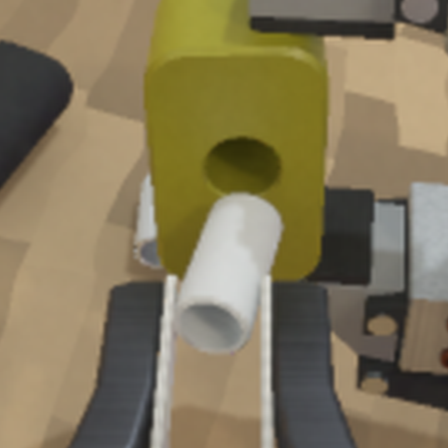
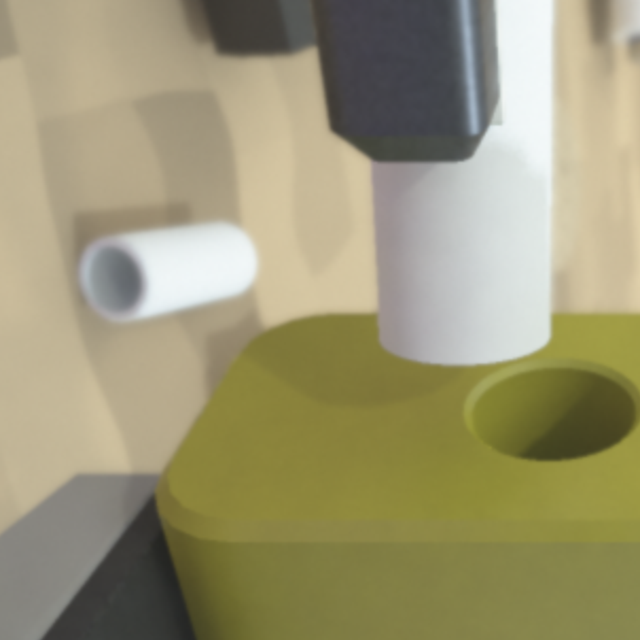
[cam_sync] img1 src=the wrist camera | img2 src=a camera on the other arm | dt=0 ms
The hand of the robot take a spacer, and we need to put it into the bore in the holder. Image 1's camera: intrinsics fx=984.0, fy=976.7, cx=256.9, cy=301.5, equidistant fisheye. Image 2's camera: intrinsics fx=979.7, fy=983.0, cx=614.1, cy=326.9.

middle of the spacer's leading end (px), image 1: (245, 223)
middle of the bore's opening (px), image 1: (242, 169)
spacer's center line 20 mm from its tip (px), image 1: (211, 322)
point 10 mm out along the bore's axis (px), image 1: (241, 215)
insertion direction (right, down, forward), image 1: [0.00, -0.71, 0.71]
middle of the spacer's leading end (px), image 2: (465, 334)
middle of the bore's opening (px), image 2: (554, 405)
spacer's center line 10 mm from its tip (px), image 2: (461, 169)
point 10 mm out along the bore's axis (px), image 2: (548, 264)
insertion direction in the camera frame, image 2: [0.00, 0.87, 0.50]
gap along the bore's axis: 6 mm
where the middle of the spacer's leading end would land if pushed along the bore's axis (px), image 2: (472, 410)
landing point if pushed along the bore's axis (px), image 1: (246, 198)
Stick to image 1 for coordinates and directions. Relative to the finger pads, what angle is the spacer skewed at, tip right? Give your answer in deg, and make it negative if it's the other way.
12
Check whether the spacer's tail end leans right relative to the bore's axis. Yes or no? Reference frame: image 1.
no
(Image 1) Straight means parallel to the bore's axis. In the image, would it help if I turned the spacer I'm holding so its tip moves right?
No
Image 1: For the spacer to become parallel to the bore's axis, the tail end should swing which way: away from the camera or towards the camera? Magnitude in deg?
away, 1 degree
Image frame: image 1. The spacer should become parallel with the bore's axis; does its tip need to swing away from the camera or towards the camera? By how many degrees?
towards, 1 degree
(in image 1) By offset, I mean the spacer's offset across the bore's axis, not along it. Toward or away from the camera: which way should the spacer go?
Toward the camera
